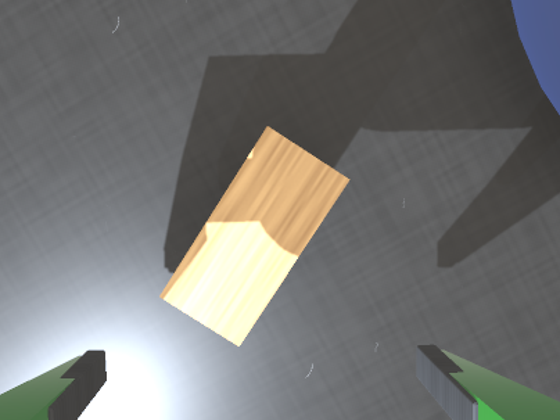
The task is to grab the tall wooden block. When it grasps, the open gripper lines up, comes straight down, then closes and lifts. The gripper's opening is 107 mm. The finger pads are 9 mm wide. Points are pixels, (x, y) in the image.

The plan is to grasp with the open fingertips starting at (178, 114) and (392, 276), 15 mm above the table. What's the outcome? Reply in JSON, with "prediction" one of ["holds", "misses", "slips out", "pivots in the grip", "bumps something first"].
{"prediction": "holds"}
